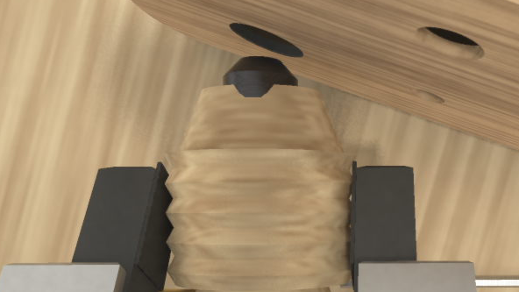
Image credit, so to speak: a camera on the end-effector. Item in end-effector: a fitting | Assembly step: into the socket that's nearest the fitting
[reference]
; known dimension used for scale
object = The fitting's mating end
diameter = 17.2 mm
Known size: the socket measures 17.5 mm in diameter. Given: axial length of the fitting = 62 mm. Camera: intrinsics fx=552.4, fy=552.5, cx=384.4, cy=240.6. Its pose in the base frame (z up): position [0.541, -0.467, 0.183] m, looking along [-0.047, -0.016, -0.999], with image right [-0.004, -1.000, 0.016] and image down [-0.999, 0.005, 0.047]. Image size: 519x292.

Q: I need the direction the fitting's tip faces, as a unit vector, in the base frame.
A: [1.00, 0.00, 0.01]

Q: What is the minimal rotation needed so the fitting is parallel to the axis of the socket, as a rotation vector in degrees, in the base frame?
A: [0, 0, -19]

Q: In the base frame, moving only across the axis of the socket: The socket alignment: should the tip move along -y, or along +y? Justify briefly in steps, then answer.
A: Move right ≈ 0.0 mm, along [-0.31, -0.91, -0.27]
Move farther from the camera ≈ 3.8 mm, along [0.09, 0.26, -0.96]
y: 0.0 × -0.91 + 3.8 × 0.26 = 1.0 mm
=> +y

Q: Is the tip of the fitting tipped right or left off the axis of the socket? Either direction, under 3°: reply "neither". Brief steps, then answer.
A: Tip at (260, 61)
50 mm back along its center line: (264, 275)
If it were straight, that would be at (195, 264)
The difference has a component of 67.6 px right
At about 4.34 px/mm, that's 67.6 / 4.34 = 15.6 mm
Its back end leans asin(15.6 / 50) = 18° that way, so its tip points left
=> Left

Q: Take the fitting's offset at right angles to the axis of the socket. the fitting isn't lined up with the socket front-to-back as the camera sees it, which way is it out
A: forward, toward the camera

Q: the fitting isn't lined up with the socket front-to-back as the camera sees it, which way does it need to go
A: back, away from the camera
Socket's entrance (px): (267, 41)
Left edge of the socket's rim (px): (230, 26)
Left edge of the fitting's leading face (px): (239, 60)
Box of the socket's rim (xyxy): [231, 23, 302, 56]
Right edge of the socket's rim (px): (301, 55)
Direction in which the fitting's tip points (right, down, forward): [0.00, -1.00, -0.05]
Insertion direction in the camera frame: [0.32, -0.95, -0.04]
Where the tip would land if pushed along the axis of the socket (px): (268, 37)
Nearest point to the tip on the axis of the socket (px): (259, 64)
